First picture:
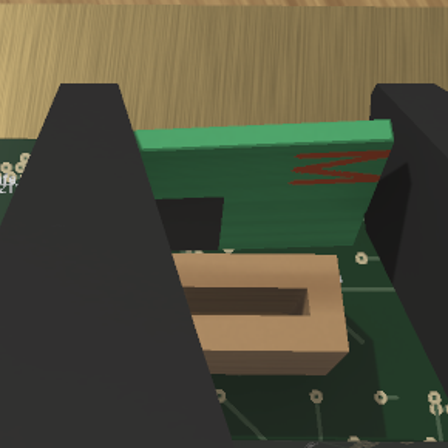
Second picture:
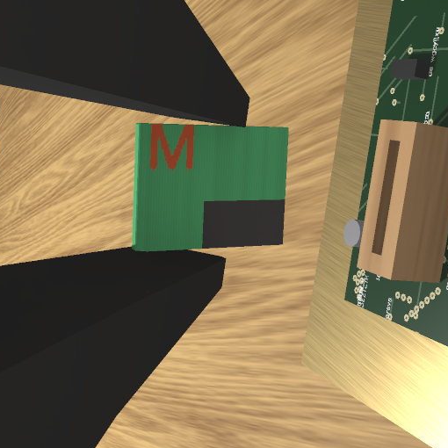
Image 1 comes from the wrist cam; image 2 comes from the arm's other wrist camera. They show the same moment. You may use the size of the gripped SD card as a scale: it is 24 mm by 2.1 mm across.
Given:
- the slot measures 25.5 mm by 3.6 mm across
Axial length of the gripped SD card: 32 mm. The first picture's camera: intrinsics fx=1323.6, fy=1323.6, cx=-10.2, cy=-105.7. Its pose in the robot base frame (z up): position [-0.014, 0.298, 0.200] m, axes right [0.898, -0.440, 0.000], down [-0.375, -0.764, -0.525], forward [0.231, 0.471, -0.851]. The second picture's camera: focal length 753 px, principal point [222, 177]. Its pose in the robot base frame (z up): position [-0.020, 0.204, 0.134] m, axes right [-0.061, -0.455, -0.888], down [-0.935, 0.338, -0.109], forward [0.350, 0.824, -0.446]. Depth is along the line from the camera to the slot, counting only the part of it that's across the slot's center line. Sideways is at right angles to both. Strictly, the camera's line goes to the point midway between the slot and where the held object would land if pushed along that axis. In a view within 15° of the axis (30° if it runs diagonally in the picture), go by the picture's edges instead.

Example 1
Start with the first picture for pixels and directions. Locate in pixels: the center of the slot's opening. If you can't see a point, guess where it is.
[209, 301]
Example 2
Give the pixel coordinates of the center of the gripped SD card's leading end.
[241, 240]
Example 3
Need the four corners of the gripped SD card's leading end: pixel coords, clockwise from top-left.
[133, 234], [349, 227], [352, 245], [134, 253]
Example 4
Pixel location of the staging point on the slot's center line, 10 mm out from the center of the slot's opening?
[221, 279]
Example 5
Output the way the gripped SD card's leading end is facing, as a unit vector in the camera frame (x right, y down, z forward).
[0.11, 0.52, 0.85]
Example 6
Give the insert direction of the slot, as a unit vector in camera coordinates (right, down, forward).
[0.00, 0.52, 0.85]
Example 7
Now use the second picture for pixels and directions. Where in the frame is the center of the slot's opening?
[385, 197]
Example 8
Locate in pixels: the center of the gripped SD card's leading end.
[283, 185]
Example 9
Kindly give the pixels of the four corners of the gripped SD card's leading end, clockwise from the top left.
[284, 127], [289, 127], [283, 244], [278, 242]
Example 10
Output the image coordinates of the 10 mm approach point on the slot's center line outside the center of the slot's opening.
[348, 192]
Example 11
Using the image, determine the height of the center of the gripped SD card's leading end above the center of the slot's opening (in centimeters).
2.65 cm
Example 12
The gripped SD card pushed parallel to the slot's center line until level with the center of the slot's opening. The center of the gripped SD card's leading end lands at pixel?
[386, 198]
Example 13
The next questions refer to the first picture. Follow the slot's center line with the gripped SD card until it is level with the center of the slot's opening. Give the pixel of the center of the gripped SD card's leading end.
[208, 302]
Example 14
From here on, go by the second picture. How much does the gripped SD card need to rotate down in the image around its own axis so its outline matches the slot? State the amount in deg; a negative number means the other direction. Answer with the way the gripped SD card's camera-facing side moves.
1
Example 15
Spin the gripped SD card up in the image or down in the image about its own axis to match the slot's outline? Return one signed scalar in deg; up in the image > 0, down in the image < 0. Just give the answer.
-1
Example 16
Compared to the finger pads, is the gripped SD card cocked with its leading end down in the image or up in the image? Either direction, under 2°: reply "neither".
up
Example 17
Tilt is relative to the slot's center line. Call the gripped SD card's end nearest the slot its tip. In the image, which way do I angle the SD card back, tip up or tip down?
Tip down
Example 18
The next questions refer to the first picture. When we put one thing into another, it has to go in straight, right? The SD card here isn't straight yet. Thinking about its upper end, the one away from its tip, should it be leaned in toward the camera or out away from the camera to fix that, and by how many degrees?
Out away from the camera, 4 degrees.
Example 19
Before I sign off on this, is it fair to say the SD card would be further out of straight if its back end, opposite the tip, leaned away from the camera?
No
